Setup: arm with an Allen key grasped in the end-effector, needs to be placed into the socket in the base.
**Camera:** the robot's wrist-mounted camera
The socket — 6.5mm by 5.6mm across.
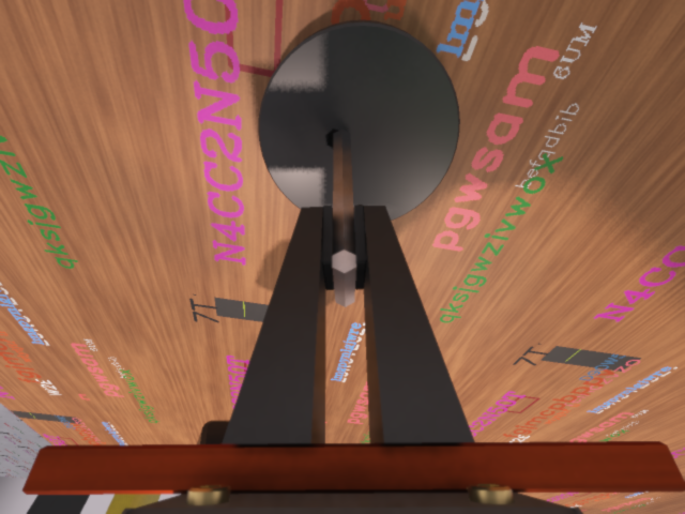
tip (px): (342, 136)
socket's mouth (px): (335, 139)
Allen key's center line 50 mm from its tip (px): (344, 279)
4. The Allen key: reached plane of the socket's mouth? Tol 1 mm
yes
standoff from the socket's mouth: 1 mm
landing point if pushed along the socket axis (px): (342, 135)
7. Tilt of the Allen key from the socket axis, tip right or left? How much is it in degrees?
left, 4°
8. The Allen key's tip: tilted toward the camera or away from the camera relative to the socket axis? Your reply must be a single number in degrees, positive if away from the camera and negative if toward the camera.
-17
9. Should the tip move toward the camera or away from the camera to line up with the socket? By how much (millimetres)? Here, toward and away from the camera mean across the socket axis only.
away, 2 mm
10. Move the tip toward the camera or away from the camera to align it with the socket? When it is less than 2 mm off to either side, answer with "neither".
neither
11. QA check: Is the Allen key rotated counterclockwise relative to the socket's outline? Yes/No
No
